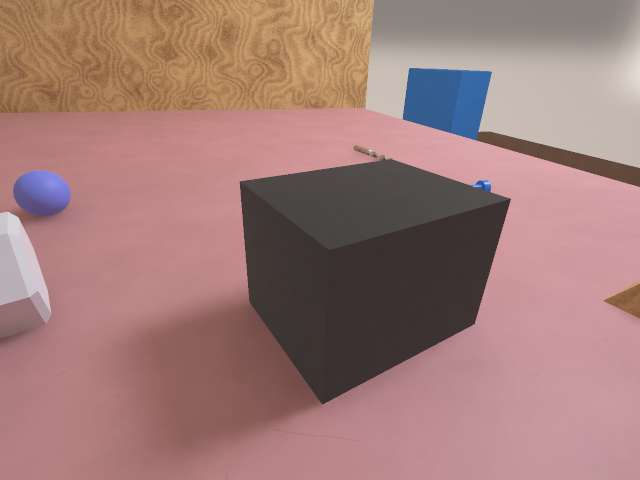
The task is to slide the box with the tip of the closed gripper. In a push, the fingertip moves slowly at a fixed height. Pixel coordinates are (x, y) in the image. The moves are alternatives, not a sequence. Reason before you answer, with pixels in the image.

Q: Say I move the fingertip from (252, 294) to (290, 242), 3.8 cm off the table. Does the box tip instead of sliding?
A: Center of mass: (363, 256)
The push is 3.8 cm up, and the edge of the base is 5.1 cm past the center of mass.
Tipping takes table friction over about 1.3, and most tables have less.
Answer: No.

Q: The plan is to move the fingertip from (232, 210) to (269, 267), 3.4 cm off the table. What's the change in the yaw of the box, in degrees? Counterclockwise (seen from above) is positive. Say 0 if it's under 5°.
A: Center of mass: (363, 256)
Looking along the push, its line passes 4.3 cm right of the center of mass.
Pushing on the right turns it counterclockwise.
Answer: 26

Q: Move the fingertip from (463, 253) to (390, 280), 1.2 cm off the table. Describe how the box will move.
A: Center of mass: (363, 256)
The line of the push goes through the center of mass.
That leaves almost no lever to turn it.
Answer: It slides along with almost no turn.

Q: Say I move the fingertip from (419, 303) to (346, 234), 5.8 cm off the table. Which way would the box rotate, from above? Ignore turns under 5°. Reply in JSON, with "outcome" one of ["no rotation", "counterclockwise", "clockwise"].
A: Center of mass: (363, 256)
Looking along the push, its line passes 2.2 cm left of the center of mass.
Pushing on the left turns it clockwise.
Answer: {"outcome": "clockwise"}

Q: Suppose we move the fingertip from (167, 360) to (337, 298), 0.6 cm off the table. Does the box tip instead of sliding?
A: Center of mass: (363, 256)
The push is 0.6 cm up, and the edge of the base is 4.4 cm past the center of mass.
Tipping takes table friction over about 7.3, and most tables have less.
Answer: No

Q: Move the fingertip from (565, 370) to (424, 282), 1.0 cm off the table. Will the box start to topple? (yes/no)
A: Center of mass: (363, 256)
The push is 1.0 cm up, and the edge of the base is 4.1 cm past the center of mass.
Tipping takes table friction over about 4.1, and most tables have less.
Answer: no

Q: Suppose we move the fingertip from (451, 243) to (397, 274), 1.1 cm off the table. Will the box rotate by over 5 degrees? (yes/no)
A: Center of mass: (363, 256)
The line of the push goes through the center of mass.
That leaves almost no lever to turn it.
Answer: no

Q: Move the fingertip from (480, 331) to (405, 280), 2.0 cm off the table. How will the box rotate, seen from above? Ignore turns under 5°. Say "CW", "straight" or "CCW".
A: Center of mass: (363, 256)
Looking along the push, its line passes 1.8 cm right of the center of mass.
Pushing on the right turns it counterclockwise.
Answer: CCW
